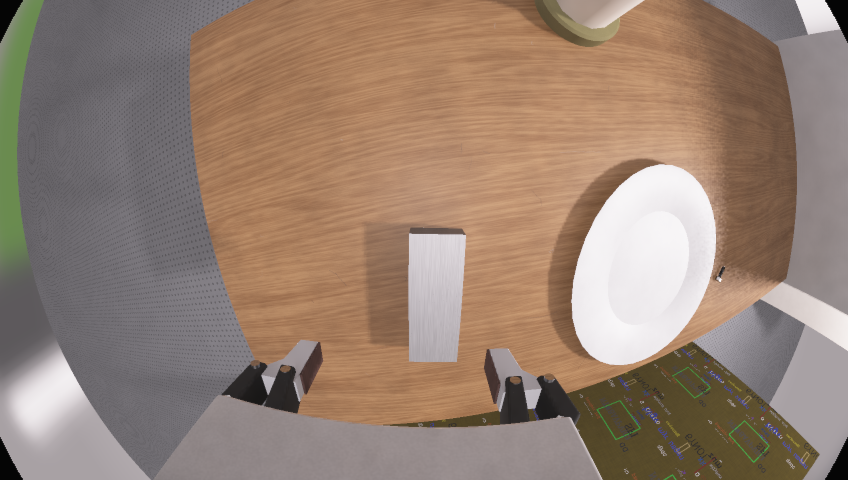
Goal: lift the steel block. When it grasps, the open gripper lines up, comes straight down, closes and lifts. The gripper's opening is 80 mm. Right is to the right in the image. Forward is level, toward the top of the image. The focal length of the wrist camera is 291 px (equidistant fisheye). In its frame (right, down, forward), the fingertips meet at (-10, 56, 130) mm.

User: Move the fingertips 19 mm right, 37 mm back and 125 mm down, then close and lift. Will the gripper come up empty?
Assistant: No.
